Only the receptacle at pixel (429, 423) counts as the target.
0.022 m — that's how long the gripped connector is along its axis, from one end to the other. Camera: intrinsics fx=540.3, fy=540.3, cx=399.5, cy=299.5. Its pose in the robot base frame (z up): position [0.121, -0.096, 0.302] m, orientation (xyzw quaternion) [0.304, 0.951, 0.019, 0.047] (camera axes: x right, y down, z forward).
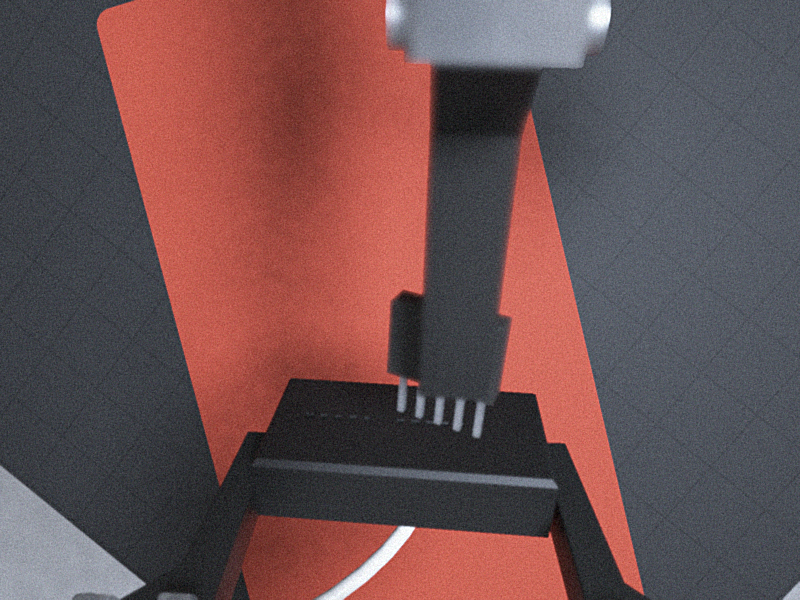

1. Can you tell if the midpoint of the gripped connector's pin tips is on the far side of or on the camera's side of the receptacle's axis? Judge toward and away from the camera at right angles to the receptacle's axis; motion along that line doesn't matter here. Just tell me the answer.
camera's side
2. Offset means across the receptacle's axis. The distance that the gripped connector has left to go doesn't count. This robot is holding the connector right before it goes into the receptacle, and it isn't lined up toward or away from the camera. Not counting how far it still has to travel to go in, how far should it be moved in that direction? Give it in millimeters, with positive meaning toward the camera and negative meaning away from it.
-26.7 mm
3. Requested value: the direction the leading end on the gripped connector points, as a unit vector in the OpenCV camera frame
[-0.05, 0.89, 0.45]
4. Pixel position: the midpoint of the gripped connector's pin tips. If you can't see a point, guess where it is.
[438, 422]
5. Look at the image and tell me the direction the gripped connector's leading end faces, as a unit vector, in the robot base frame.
[0.60, 0.70, -0.39]
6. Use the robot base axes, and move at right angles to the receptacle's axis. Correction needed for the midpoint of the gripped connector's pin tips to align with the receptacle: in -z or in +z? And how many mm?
-z, 24.6 mm
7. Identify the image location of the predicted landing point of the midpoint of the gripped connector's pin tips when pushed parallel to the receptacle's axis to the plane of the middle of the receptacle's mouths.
[431, 515]
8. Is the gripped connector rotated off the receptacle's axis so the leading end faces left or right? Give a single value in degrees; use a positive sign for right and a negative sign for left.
-2
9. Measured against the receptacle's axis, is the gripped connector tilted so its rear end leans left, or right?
right
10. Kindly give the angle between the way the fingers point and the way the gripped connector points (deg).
2 degrees
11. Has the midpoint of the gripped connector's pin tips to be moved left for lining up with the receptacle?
yes
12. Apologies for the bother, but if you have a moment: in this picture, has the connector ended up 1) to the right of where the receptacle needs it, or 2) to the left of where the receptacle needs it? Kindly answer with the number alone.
1
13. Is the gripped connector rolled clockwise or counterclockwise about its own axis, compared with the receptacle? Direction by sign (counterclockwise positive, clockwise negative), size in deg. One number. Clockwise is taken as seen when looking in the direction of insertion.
-21
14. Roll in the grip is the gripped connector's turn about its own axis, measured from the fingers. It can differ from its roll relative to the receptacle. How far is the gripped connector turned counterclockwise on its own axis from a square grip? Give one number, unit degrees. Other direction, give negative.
-21
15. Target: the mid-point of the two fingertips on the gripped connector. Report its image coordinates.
[452, 358]
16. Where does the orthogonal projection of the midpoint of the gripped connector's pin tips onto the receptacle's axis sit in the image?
[434, 341]
